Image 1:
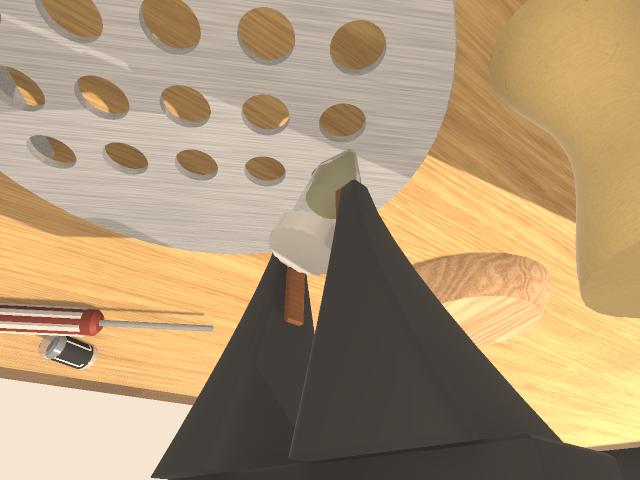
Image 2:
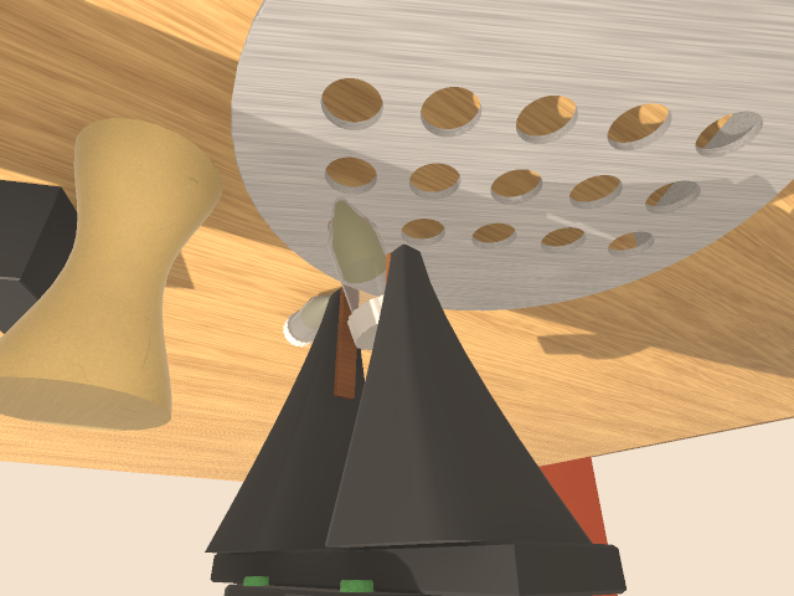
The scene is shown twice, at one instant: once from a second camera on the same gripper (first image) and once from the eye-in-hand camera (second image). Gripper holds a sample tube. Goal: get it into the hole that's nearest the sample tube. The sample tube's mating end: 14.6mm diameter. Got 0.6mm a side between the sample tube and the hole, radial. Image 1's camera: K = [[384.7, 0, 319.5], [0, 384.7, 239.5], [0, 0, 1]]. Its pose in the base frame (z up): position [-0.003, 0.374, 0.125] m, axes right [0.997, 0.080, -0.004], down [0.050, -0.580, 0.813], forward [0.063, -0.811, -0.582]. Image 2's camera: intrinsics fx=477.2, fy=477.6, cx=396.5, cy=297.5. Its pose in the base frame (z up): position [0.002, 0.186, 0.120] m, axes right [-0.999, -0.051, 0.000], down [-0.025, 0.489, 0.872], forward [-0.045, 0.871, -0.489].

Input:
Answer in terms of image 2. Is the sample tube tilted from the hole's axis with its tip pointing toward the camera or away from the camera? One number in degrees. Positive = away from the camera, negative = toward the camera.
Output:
0
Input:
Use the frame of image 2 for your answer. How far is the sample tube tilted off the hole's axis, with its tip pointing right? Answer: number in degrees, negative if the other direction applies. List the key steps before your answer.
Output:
Tip at (339, 201)
30 mm back along its center line: (373, 290)
If it were straight, that would be at (332, 293)
The difference has a component of 41.4 px right
At about 3.93 px/mm, that's 41.4 / 3.93 = 10.5 mm
Its rear end leans asin(10.5 / 30) = 20° that way, so its tip points left
Answer: -20
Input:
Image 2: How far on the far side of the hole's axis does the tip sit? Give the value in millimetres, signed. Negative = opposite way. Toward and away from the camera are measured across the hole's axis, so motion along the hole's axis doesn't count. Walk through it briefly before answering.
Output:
Image 2: tip at (339, 201), hole at (351, 176)
Image 1: tip at (351, 153), hole at (342, 124)
Let g be the gap along the axis, d the offset away from image 2's camera, and s the offset to the right in image 2
s ≈ -2.9 mm
In image 2 it looks 7.2 mm out along the axis: 0.73 g + 0.69 d + 0.01 s = 7.2
In image 1 it looks 9.3 mm out along the axis: 0.61 g - 0.76 d - 0.2 s = 9.3
Solving: g = 11.8 mm, d = -2.0 mm
Answer: -2.0
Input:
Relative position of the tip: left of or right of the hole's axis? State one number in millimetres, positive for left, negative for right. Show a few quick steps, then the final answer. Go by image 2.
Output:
Tip at (339, 201), hole at (351, 176)
Gap along the axis ≈ 11.7 mm
Pushed straight in, it lands at (341, 171)
Its miss has a component of 9.8 px left
Scale that way ≈ 3.39 px/mm
Offset = 9.8 / 3.39 = 2.9 mm
Answer: 2.9
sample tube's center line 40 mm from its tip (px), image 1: (304, 245)
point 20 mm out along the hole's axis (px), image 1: (344, 166)
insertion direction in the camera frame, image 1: [0.00, -0.81, 0.58]
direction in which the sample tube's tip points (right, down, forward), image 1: [0.35, -0.72, 0.60]
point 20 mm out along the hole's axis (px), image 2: (347, 230)
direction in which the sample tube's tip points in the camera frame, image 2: [-0.35, -0.84, 0.41]
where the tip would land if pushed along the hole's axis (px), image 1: (349, 130)
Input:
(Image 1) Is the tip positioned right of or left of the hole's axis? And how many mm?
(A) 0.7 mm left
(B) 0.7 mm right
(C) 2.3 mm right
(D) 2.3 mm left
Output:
C
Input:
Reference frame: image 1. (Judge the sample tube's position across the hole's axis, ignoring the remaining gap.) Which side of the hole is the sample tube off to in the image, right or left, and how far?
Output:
Right, 2.3 mm
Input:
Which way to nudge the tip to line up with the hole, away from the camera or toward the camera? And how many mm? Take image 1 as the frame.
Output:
toward, 2.7 mm
